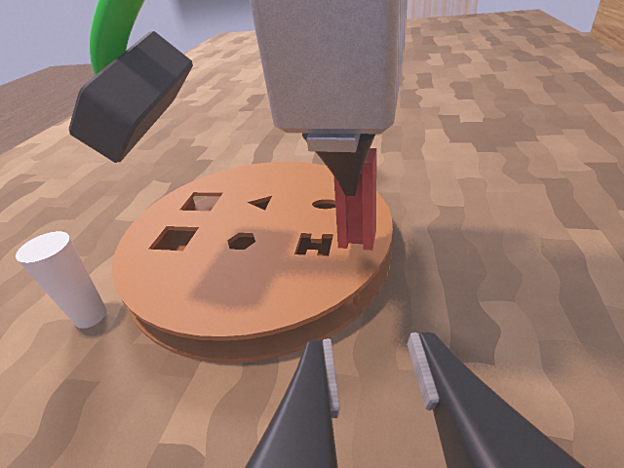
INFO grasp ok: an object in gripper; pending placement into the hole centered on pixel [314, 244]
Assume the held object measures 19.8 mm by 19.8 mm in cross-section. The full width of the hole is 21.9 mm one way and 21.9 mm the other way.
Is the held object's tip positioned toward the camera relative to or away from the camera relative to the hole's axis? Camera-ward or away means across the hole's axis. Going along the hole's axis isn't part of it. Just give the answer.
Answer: toward
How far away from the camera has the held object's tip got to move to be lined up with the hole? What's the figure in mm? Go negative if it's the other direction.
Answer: 13.0
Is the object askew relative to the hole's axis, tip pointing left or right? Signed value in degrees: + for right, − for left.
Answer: -1
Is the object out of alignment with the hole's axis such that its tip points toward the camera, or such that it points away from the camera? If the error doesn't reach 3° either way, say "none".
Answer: toward
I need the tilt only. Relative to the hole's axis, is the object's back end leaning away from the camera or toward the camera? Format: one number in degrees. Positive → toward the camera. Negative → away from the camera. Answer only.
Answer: -5
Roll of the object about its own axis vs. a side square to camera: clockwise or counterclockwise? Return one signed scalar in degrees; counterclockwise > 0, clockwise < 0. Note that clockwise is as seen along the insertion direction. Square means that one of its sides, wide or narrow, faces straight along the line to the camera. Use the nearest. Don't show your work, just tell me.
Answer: -9
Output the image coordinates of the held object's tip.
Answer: [357, 239]
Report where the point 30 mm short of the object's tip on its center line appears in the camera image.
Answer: [356, 194]
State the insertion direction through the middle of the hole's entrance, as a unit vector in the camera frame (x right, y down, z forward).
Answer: [0.10, 0.79, 0.61]
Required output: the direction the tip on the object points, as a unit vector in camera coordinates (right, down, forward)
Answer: [0.08, 0.84, 0.54]
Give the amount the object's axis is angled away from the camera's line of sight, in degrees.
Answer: 56°
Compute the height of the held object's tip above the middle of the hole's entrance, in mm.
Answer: 11.6 mm
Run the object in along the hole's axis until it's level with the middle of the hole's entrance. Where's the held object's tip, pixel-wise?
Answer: [357, 254]
